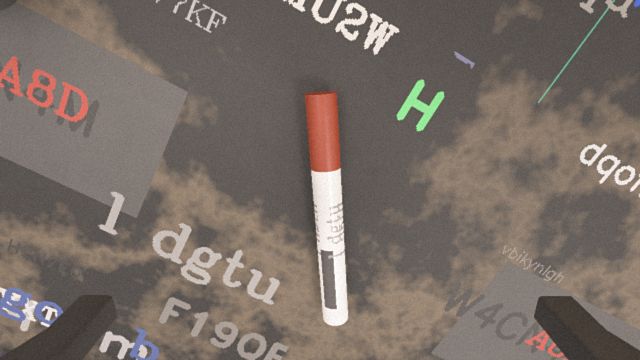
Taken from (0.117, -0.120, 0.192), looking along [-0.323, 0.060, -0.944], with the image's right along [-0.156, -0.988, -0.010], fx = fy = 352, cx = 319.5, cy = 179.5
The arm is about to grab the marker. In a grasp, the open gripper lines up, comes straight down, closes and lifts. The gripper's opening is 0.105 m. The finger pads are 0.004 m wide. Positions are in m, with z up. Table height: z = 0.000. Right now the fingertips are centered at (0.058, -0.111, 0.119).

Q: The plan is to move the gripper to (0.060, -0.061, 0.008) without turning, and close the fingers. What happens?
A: A finger hits the marker on the way in.

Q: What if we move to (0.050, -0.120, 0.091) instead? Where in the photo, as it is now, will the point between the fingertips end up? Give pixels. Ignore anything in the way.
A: (353, 266)

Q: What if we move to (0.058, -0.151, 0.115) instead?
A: (478, 274)

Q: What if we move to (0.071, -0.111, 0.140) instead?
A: (313, 327)
